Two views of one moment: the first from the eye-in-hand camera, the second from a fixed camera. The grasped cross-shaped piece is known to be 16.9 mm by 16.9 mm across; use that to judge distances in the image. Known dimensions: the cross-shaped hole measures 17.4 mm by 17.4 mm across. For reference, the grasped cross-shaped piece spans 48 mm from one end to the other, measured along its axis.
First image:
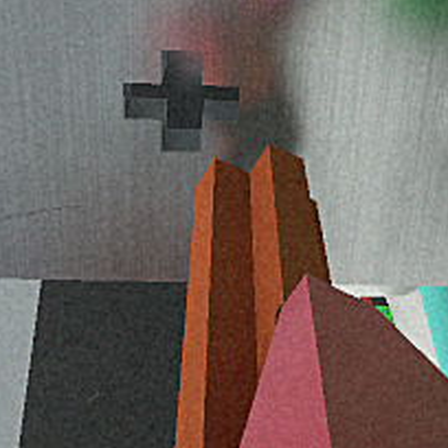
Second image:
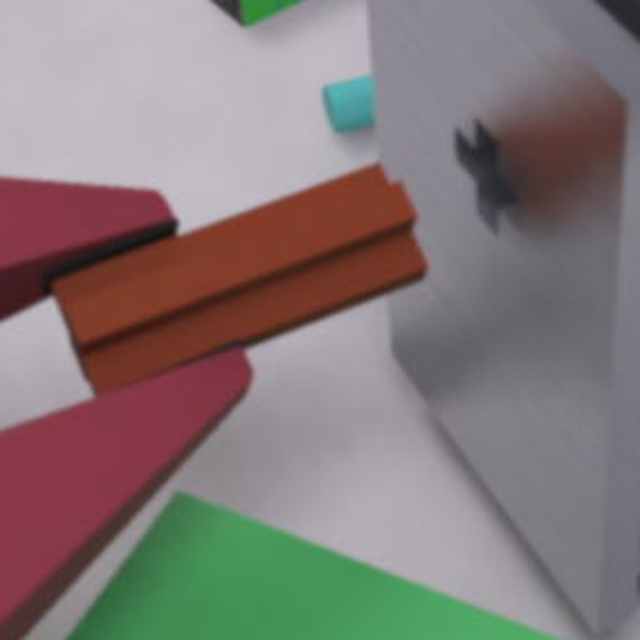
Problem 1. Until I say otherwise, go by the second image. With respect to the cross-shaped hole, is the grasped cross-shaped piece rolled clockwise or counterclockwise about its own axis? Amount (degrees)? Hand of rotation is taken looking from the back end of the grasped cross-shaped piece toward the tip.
clockwise, 27°
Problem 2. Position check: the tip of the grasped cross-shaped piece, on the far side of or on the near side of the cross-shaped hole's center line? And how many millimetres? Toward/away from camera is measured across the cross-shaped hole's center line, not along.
far side, 16 mm
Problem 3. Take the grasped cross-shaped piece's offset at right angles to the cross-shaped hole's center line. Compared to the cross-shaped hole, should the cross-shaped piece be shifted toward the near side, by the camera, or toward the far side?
Toward the near side, 16 mm.
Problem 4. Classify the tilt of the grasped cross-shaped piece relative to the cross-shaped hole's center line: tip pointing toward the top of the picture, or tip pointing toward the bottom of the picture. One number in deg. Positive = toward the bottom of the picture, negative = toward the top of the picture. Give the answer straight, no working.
1
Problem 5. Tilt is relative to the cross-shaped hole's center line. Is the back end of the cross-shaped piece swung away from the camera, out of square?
Yes
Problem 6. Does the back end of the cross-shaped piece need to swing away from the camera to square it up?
No
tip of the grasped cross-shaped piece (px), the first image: (257, 194)
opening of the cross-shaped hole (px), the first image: (181, 102)
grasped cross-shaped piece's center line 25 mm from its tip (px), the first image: (265, 348)
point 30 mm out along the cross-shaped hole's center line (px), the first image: (151, 240)
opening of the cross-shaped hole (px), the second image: (486, 178)
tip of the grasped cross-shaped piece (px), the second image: (401, 221)
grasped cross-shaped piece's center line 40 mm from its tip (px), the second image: (132, 323)
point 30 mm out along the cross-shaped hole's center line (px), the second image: (283, 259)
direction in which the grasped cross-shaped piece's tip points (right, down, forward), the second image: [0.89, -0.35, 0.28]
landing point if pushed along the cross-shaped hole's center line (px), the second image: (452, 200)
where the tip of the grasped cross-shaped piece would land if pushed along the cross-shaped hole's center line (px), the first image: (256, 161)
